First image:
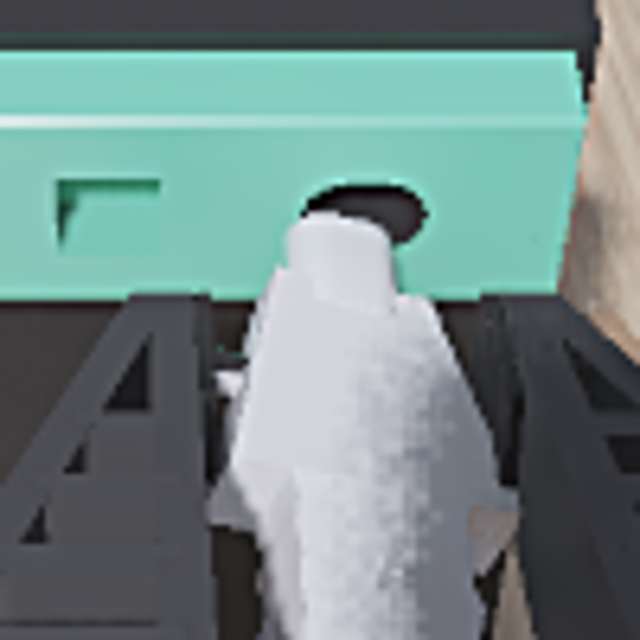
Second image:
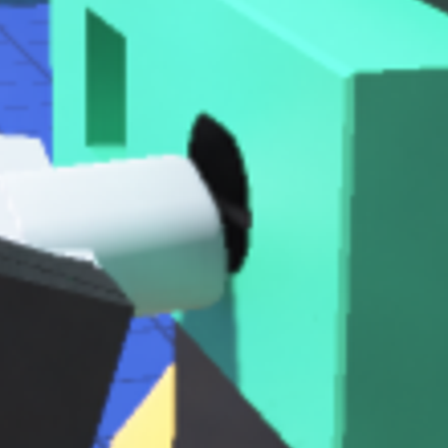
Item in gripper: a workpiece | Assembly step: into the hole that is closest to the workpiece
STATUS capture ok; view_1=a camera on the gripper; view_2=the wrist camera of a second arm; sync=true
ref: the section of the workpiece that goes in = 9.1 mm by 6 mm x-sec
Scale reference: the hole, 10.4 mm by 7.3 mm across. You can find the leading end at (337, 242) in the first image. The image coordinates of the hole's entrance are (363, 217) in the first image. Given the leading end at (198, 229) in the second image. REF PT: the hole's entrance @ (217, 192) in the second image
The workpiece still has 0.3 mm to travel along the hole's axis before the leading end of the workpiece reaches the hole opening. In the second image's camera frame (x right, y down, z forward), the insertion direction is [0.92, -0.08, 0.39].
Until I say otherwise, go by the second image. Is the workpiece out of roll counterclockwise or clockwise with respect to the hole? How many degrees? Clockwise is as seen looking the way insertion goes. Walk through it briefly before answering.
Across its leading end, its midline runs from (195, 274) to (202, 182)
Matched to the hole, that would run from (200, 282) to (197, 175)
So it's rolled about 18° clockwise
Answer: Clockwise, 18 degrees
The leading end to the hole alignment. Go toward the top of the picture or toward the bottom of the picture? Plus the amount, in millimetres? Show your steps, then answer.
Leading end at (198, 229), hole at (217, 192)
Gap along the axis ≈ 0.3 mm
Pushed straight in, it lands at (204, 228)
Its miss has a component of 34.8 px toward the bottom of the picture
Scale that way ≈ 19.89 px/mm
Offset = 34.8 / 19.89 = 1.7 mm
Answer: Up, 1.7 mm
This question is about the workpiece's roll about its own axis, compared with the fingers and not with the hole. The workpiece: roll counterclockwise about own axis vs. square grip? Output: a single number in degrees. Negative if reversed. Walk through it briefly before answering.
Across its leading end, its midline runs from (195, 274) to (202, 182)
Square in the fingers, that would run from (200, 282) to (197, 175)
So it's rolled about 18° clockwise
Answer: -18
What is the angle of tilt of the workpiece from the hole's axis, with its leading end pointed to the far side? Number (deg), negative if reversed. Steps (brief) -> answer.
Leading end at (198, 229)
10 mm back along its center line: (3, 254)
If it were straight, that would be at (3, 245)
The difference has a component of 0.4 px to the far side
At about 4.34 px/mm, that's 0.4 / 4.34 = 0.1 mm
Its back end leans asin(0.1 / 10) = 1° that way, so its leading end points to the near side
Answer: -1
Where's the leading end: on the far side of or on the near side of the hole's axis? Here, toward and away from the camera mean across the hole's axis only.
Far side
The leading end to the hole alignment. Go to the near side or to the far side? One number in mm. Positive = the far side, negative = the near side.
-2.7
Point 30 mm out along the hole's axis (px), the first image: (392, 495)
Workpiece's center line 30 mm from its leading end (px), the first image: (363, 532)
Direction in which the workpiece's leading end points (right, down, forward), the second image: [0.91, -0.12, 0.39]
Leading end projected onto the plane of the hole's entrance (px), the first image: (337, 239)
